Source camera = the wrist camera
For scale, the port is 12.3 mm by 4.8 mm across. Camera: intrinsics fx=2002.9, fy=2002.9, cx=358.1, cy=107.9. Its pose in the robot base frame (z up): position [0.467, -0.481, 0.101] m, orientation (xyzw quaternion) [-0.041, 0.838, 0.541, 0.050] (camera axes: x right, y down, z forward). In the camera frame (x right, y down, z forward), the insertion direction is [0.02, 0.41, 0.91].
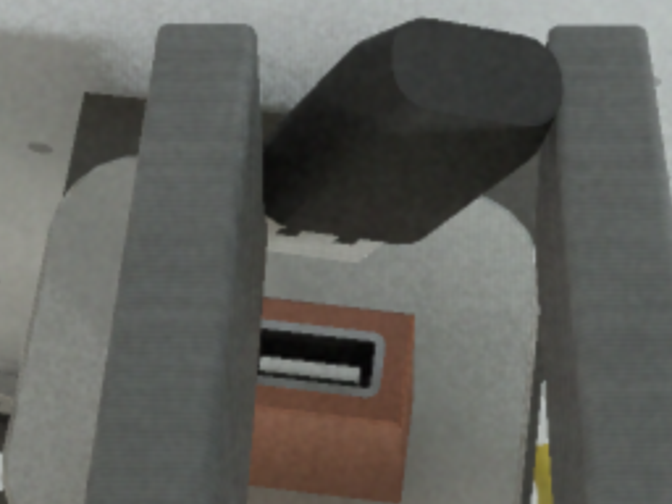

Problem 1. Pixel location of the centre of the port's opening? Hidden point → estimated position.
(310, 357)

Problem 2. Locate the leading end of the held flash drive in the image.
(295, 231)

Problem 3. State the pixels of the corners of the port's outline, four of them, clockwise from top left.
(250, 326), (376, 341), (370, 389), (243, 373)

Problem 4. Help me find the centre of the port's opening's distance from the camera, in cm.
19.4 cm

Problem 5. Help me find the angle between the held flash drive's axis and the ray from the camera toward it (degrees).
26

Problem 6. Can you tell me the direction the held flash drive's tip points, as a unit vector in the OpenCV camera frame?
[-0.36, 0.35, 0.86]

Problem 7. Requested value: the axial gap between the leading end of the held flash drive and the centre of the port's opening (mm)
19.4

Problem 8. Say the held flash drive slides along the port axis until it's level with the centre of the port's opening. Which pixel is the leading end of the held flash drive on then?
(305, 302)

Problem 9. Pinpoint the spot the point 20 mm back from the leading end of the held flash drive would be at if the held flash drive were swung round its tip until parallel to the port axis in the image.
(284, 140)

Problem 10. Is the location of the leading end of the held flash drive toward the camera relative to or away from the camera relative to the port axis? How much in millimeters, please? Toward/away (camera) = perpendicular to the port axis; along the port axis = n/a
5.6 mm away

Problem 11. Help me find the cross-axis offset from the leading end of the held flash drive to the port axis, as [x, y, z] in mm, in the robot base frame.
[-1.3, 0.0, 5.5]

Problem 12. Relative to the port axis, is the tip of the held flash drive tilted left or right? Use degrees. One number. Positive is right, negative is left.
-22

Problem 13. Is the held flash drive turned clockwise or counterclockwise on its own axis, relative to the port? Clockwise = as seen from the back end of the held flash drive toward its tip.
counterclockwise

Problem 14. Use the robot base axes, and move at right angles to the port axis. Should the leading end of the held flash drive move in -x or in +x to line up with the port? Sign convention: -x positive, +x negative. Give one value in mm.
1.3

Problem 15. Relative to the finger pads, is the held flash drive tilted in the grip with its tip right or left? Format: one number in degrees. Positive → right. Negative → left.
-22

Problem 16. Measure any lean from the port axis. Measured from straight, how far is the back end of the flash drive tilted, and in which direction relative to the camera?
6°, toward the camera

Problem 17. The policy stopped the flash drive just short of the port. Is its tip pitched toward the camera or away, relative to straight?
Its tip is pitched away from the camera.

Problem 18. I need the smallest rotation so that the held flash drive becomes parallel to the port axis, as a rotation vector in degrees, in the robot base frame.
[0, 0, 23]
